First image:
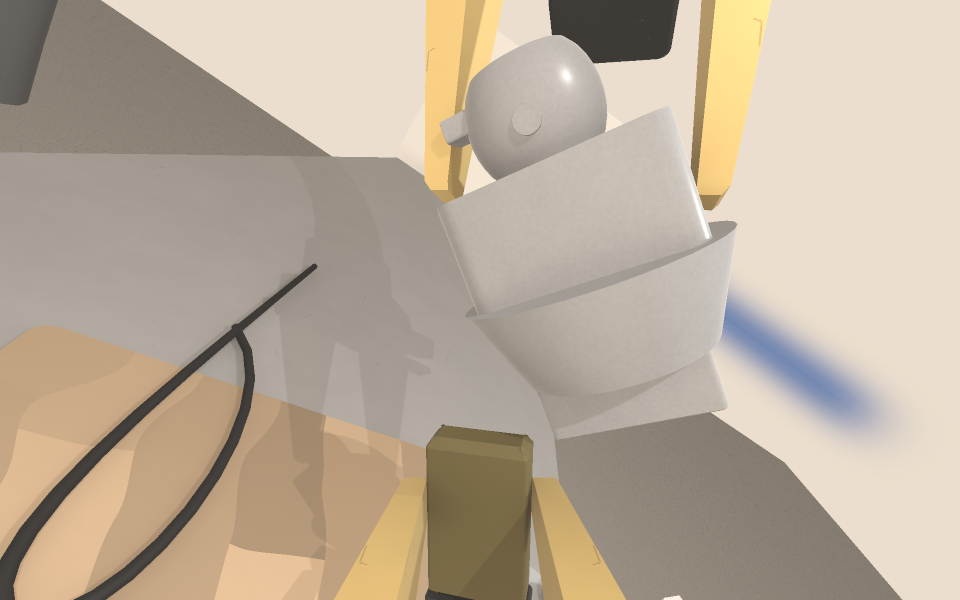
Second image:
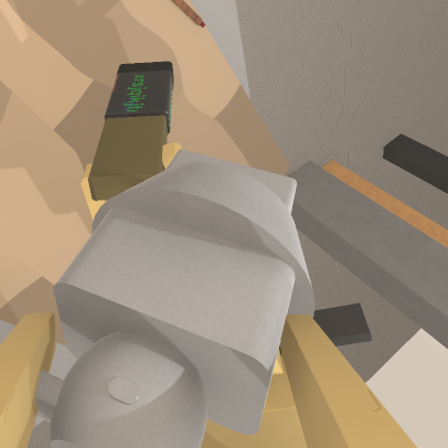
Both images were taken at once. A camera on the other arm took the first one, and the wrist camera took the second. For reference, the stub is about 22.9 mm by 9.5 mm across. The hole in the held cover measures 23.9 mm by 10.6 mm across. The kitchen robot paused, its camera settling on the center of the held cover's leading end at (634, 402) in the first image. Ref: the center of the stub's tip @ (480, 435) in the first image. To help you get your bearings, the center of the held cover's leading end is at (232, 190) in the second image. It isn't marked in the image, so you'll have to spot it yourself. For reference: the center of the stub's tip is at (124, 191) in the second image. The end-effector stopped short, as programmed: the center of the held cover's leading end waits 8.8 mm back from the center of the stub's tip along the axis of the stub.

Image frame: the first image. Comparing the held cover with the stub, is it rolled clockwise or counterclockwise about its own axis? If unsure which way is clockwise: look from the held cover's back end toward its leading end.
clockwise
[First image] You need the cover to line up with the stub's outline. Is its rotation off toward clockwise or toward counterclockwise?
It's off toward clockwise.
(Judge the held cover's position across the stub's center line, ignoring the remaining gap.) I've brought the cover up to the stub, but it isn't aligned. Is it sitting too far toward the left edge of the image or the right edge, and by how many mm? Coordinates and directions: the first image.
The right edge, 33.0 mm
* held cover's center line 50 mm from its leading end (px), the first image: (556, 180)
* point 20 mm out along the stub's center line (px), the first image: (481, 349)
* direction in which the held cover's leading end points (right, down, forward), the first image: [0.36, 0.93, 0.12]
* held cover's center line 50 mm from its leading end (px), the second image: (160, 346)
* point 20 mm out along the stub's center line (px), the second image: (116, 238)
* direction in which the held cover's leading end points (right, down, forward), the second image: [0.39, -0.52, 0.76]
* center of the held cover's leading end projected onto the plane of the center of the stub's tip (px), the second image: (230, 171)
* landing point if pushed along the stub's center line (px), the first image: (632, 440)
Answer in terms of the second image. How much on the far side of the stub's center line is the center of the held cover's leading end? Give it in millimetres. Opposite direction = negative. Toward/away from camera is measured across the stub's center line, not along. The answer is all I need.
-9.5
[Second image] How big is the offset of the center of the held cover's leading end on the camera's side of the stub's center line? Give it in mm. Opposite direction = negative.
9.5
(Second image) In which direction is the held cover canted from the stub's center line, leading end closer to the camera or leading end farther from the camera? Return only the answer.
closer
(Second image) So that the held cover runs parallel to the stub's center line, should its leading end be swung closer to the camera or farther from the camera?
farther
